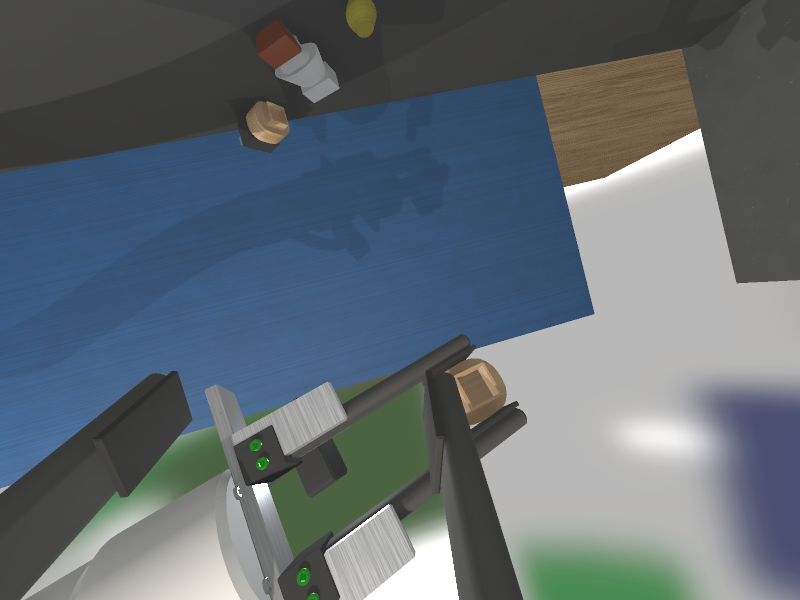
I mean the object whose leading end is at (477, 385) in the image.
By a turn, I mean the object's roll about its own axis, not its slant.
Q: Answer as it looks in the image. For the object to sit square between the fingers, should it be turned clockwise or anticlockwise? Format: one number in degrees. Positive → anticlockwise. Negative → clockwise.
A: 6
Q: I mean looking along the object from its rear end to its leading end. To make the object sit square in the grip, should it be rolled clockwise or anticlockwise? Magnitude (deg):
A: 6 deg clockwise
